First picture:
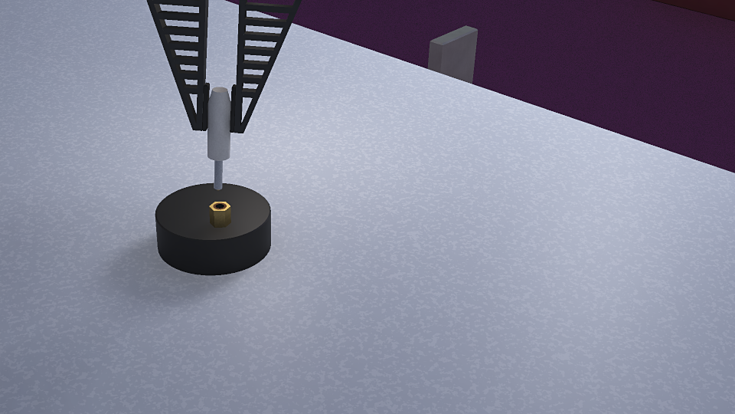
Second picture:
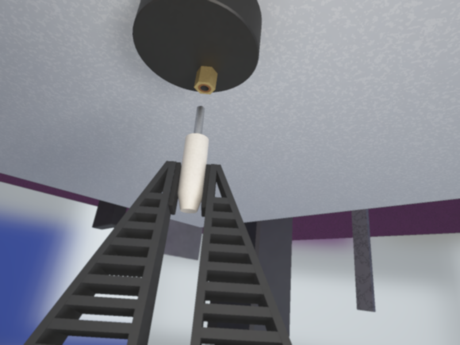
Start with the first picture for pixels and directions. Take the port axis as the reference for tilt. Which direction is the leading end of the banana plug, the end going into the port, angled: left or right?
left
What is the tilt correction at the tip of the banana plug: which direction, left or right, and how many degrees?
Right, 3°
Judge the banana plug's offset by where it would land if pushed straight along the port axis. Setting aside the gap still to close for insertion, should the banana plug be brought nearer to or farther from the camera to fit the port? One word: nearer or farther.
farther
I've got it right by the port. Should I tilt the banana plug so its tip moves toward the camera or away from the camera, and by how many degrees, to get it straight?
Tip away from the camera, 2°
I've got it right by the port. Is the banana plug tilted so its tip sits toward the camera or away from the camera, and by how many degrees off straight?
Tip toward the camera, 2°
